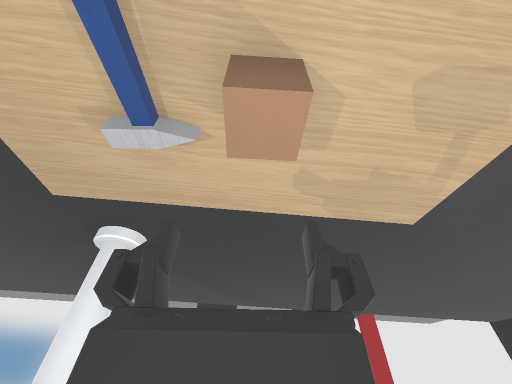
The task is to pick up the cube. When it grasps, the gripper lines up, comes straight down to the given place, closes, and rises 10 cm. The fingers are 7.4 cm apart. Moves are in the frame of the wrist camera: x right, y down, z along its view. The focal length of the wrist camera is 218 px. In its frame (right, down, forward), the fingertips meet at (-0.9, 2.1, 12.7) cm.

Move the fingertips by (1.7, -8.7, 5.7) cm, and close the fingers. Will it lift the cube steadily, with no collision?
Yes

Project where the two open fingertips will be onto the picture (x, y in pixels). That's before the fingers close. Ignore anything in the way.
(221, 114) and (308, 115)

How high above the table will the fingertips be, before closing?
4.0 cm
